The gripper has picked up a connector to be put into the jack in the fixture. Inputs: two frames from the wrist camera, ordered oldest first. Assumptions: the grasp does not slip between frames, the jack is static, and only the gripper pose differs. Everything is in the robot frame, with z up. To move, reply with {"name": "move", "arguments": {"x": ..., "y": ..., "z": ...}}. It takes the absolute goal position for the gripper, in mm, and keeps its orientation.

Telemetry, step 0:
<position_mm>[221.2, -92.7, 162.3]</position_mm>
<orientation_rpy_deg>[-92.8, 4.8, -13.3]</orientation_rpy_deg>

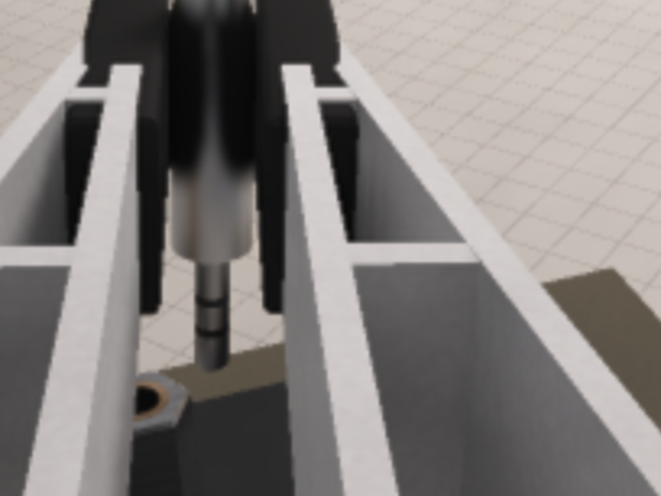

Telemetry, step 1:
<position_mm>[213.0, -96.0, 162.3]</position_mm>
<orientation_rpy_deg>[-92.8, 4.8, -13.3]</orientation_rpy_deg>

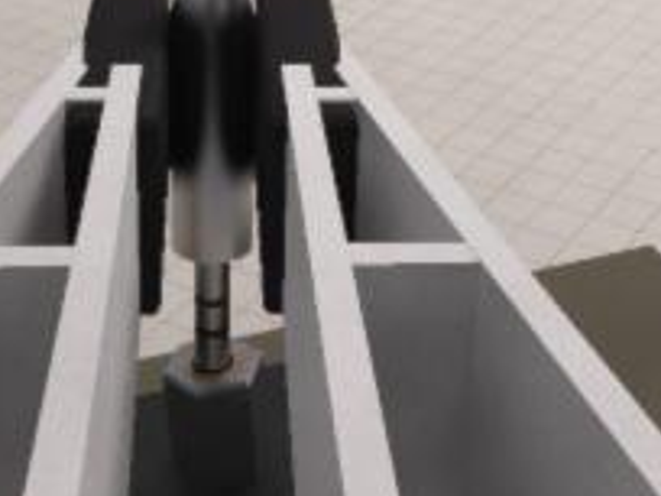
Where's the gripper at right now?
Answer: [213.0, -96.0, 162.3]
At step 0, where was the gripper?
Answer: [221.2, -92.7, 162.3]
